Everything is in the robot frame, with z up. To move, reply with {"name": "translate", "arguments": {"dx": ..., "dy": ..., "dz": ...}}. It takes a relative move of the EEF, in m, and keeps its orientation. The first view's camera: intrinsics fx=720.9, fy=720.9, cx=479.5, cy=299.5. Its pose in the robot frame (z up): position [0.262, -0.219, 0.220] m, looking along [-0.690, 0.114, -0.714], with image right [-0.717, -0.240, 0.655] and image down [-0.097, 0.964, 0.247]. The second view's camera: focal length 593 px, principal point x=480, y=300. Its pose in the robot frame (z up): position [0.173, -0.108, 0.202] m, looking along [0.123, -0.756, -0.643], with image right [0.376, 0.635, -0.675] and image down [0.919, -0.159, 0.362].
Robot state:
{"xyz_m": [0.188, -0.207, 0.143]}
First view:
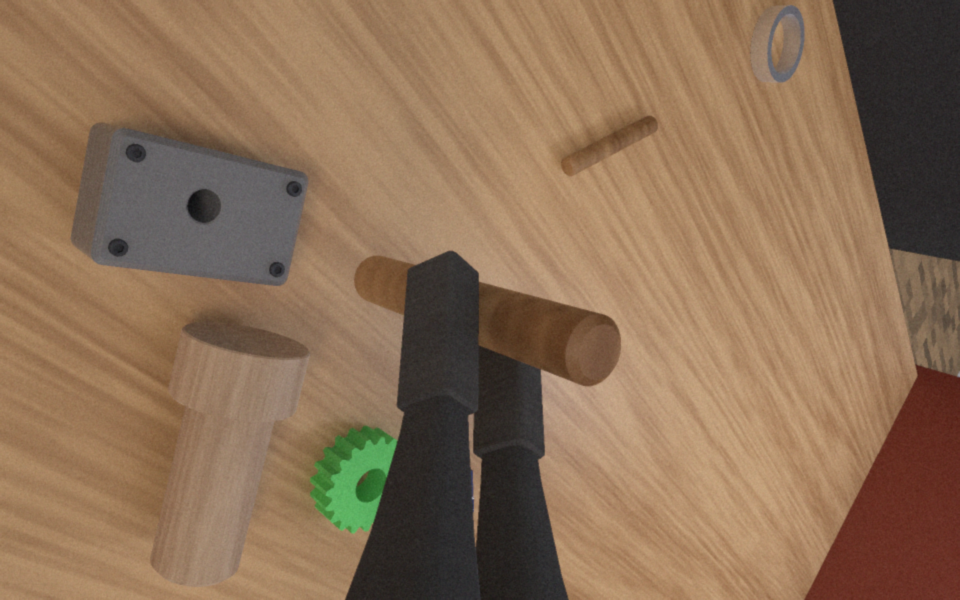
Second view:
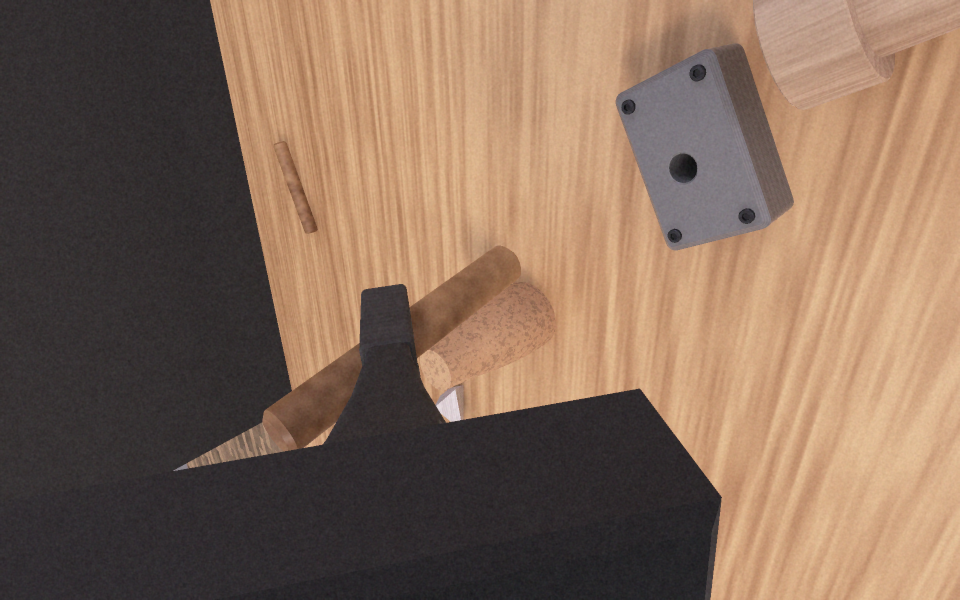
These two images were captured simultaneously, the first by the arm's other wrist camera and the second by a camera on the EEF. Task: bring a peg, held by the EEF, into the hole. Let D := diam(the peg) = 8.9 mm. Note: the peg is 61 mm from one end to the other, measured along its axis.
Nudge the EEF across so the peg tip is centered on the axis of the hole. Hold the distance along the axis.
{"name": "translate", "arguments": {"dx": -0.002, "dy": 0.000, "dz": 0.000}}
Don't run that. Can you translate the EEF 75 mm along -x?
{"name": "translate", "arguments": {"dx": -0.075, "dy": 0.000, "dz": 0.000}}
